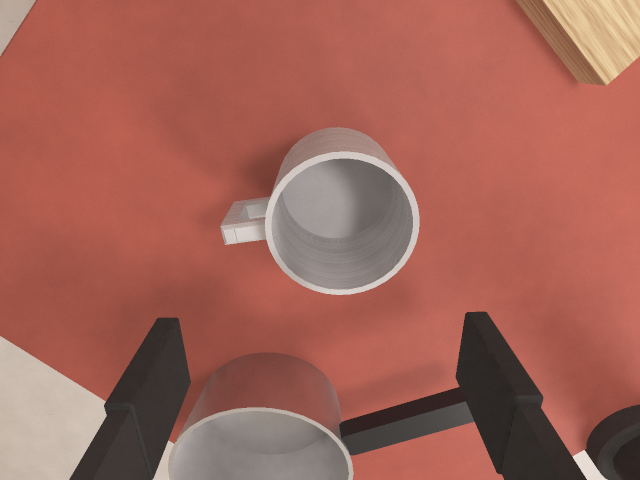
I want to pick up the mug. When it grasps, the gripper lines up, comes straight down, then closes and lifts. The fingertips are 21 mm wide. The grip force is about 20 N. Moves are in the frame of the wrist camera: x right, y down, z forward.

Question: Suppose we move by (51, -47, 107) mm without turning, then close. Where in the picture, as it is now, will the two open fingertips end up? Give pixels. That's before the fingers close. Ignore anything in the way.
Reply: (340, 214) and (484, 211)

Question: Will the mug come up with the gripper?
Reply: Yes
